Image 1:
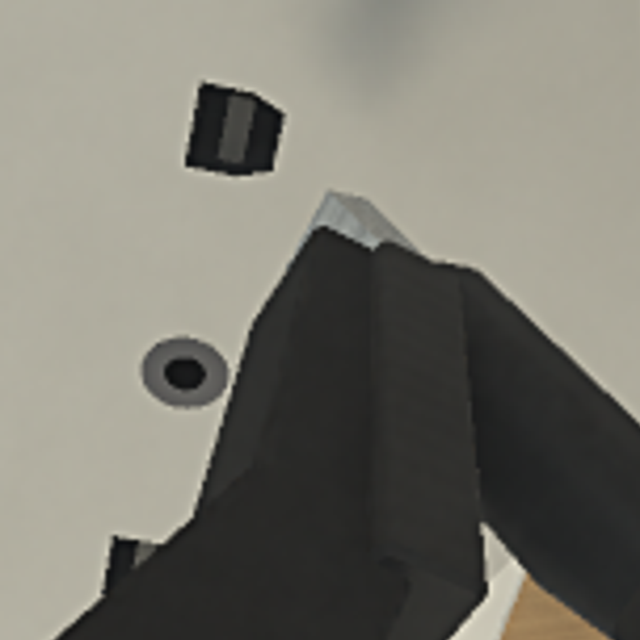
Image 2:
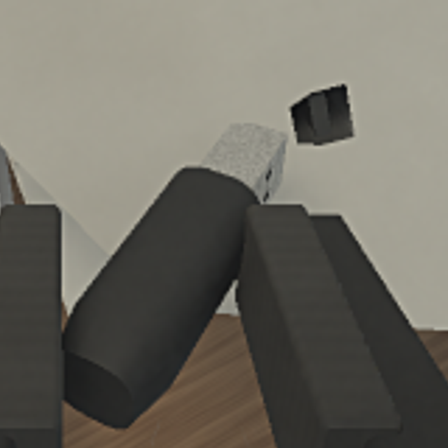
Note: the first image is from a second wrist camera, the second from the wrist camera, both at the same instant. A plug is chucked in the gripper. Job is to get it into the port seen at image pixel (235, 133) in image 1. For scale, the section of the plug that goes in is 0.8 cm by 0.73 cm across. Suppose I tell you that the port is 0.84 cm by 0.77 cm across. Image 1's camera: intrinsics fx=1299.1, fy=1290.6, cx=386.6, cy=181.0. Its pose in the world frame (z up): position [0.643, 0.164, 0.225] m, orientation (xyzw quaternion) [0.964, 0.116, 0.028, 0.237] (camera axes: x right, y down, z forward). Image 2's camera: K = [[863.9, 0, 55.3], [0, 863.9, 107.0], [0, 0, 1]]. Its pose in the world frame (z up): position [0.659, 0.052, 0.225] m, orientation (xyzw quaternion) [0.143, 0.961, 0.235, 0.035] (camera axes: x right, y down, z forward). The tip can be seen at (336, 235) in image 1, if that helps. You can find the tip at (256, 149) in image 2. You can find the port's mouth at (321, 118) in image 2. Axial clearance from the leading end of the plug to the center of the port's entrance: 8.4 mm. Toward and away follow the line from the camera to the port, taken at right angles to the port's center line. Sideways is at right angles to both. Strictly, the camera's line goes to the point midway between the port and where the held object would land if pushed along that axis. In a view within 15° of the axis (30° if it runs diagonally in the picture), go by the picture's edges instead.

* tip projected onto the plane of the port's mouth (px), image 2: (243, 117)
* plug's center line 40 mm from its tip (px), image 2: (95, 384)
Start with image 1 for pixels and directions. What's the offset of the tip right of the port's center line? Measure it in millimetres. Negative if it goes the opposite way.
+9.7
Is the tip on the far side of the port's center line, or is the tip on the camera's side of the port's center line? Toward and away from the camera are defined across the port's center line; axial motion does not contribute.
far side
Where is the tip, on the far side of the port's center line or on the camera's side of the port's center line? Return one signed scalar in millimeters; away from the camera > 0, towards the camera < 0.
+3.8
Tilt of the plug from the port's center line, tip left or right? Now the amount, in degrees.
left, 33°
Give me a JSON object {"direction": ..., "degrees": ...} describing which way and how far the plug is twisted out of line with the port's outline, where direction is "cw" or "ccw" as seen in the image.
{"direction": "cw", "degrees": 17}
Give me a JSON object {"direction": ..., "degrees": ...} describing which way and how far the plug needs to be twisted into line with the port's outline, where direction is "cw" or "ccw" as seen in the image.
{"direction": "ccw", "degrees": 17}
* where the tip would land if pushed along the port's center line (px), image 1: (340, 188)
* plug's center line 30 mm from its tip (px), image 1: (564, 475)
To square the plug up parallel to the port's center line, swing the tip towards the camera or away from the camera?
away
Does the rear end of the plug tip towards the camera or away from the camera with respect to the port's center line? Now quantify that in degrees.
away, 3°
